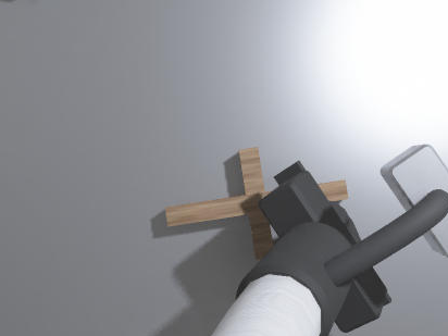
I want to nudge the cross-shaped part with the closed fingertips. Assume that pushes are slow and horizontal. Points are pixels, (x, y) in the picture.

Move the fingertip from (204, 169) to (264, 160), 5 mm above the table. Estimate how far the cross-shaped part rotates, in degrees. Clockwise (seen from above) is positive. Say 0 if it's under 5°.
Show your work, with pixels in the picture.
In the picture, it goes mostly right.
The center of mass is at (256, 202).
The push's line passes above the center of mass.
Pushing right, above the center of mass, turns it clockwise.
Answer: 22
